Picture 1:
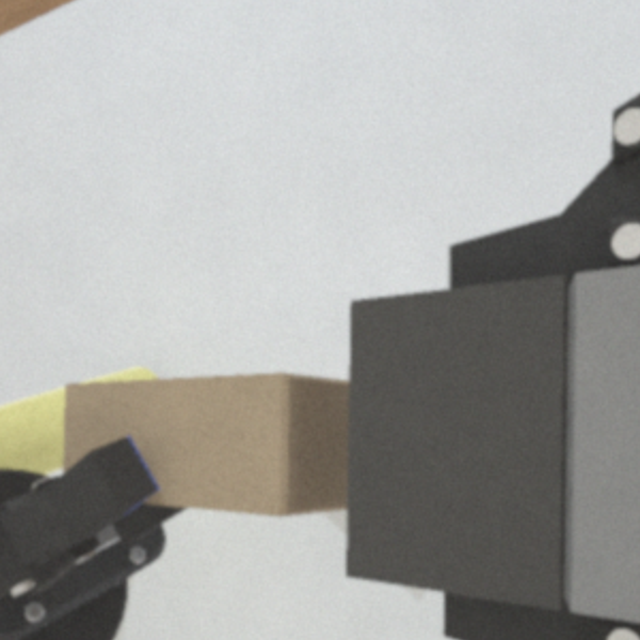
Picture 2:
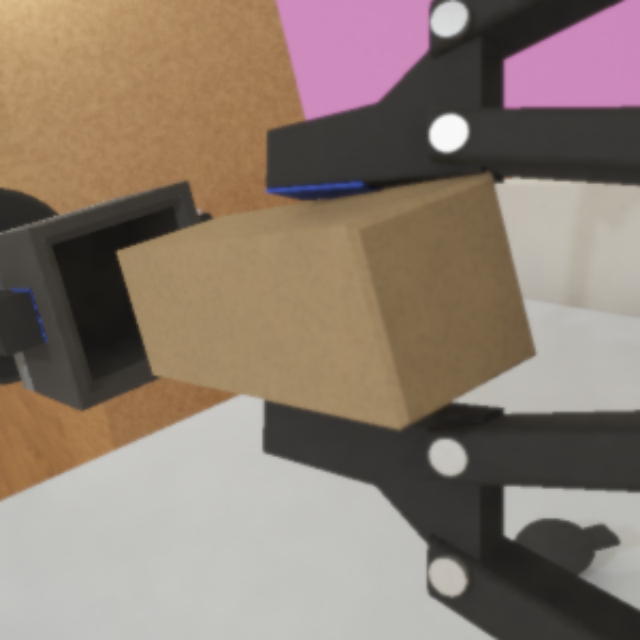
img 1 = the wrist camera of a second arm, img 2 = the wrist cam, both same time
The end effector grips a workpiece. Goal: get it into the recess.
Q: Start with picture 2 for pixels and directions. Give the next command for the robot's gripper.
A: It's lined up and straight, so guide it straight in.
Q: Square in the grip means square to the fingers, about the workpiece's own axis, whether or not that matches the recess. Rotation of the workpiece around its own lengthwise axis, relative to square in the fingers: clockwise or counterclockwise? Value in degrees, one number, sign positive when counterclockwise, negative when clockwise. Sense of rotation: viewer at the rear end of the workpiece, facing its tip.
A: 19
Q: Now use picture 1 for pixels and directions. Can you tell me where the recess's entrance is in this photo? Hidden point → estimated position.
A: (418, 439)
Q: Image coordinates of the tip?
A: (329, 444)
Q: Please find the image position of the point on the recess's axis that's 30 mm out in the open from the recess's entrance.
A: (286, 437)
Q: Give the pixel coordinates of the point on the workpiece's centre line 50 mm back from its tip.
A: (155, 440)
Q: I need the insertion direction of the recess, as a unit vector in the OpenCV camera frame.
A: [0.79, 0.01, -0.61]
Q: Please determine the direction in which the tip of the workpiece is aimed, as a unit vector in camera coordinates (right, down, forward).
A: [0.80, 0.01, -0.60]
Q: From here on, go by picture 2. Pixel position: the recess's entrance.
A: (137, 291)
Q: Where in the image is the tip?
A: (186, 293)
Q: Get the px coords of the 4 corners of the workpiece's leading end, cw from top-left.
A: (119, 254), (218, 221), (248, 328), (153, 368)
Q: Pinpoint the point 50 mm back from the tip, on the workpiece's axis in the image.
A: (356, 294)
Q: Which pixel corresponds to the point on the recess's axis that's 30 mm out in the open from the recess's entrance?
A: (206, 292)
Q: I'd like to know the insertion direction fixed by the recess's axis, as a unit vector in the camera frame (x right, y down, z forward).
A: [-0.43, 0.03, 0.90]
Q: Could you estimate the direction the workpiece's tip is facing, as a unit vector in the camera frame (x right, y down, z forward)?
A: [-0.43, 0.04, 0.90]
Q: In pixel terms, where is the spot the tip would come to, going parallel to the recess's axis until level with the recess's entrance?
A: (143, 292)
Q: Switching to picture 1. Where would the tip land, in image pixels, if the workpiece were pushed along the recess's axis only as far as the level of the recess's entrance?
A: (420, 447)
